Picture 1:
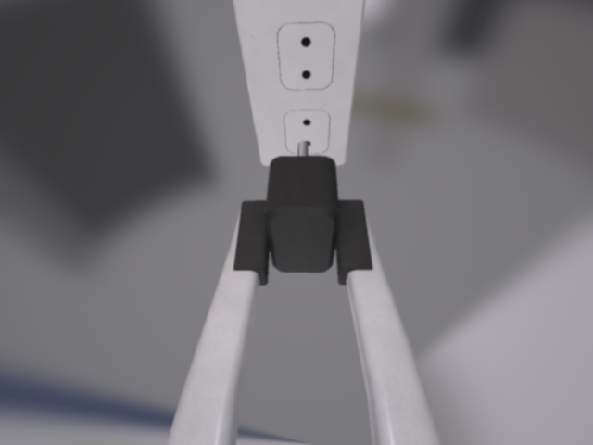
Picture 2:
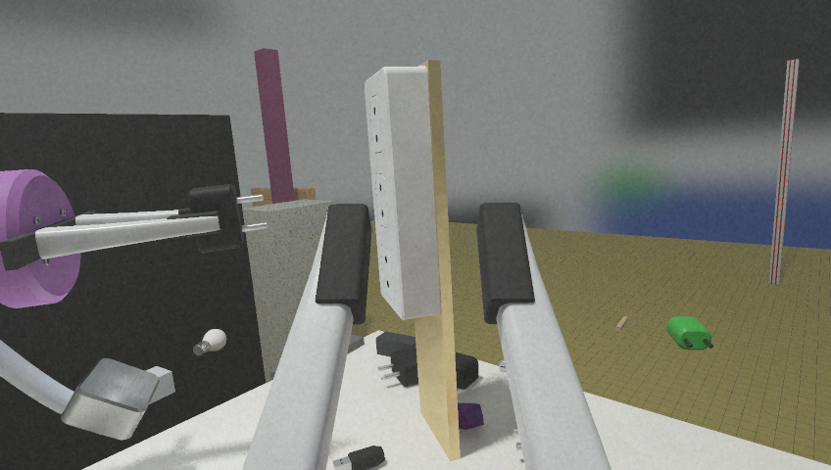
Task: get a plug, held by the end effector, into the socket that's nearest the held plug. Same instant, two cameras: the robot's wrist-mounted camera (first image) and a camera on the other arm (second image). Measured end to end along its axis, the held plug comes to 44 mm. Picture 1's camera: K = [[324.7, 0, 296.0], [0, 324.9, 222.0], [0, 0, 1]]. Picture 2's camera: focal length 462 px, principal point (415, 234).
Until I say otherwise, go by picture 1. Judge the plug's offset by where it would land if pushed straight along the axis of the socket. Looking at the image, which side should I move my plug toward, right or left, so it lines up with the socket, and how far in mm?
Right, 1 mm
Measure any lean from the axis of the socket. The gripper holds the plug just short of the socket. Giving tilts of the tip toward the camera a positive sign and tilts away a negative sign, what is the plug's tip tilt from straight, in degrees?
-2.3°
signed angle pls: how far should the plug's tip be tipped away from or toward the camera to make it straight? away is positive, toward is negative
-2.3°
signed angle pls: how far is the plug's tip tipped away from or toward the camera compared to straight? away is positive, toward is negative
+2.3°
